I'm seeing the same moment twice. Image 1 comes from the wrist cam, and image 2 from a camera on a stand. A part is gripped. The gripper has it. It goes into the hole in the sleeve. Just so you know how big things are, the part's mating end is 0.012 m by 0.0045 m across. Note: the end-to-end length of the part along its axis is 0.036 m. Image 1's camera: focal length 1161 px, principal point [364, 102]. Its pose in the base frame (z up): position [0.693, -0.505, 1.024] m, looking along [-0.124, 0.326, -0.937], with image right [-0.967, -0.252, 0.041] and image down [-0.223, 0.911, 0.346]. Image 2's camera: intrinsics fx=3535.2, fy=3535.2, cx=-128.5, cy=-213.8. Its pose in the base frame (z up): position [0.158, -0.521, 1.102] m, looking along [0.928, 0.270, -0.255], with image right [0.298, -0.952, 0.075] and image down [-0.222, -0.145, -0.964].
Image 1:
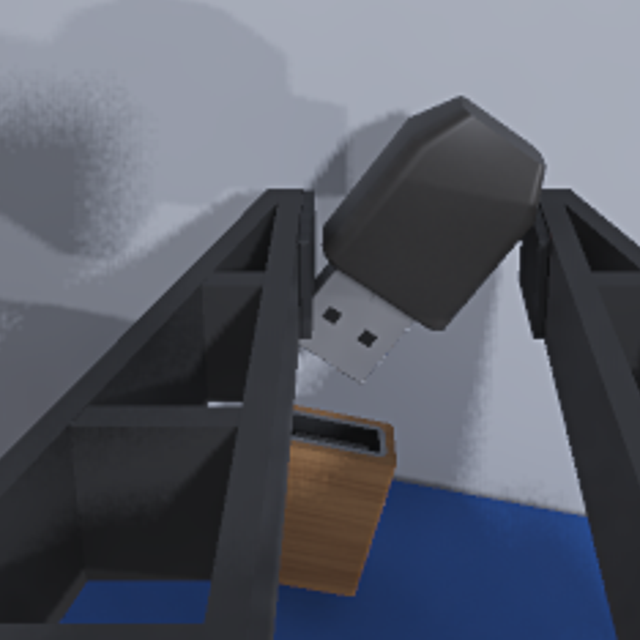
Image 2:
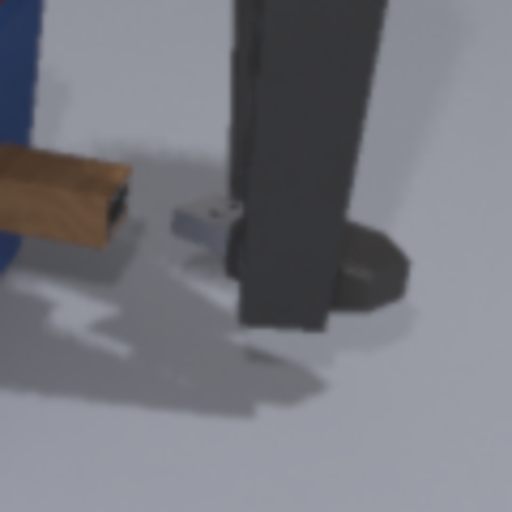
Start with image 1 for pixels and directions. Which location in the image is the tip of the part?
[322, 351]
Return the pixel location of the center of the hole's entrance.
[333, 432]
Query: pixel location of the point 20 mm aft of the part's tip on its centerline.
[420, 231]
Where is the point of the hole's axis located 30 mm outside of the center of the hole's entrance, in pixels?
[394, 226]
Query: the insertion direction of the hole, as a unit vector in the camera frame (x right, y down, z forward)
[-0.25, 0.91, 0.33]
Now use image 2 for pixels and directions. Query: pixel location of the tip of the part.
[192, 212]
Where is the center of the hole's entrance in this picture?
[117, 207]
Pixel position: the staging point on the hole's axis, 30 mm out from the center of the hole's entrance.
[306, 241]
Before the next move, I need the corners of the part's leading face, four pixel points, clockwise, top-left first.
[172, 207], [215, 191], [211, 218], [169, 234]
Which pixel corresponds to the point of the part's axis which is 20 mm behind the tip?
[299, 252]
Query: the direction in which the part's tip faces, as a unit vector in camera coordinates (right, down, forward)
[-0.77, -0.24, 0.59]
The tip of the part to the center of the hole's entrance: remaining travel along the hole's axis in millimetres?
11.1 mm
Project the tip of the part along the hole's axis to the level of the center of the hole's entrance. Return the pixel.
[123, 200]
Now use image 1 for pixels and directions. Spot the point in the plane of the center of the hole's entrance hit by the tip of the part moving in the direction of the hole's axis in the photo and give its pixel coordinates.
[301, 424]
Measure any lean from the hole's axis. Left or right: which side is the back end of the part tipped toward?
Right
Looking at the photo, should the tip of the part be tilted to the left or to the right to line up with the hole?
To the right.
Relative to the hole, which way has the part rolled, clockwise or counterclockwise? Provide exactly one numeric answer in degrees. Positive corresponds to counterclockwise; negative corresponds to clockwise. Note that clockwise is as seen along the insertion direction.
-2.2
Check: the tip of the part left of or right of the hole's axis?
Left
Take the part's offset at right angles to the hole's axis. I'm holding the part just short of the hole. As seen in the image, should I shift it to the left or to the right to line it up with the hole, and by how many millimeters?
To the right, 4.2 mm
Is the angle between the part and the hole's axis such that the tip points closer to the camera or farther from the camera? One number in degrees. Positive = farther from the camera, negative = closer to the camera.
-5.1
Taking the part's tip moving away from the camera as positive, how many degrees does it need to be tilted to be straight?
5.1°
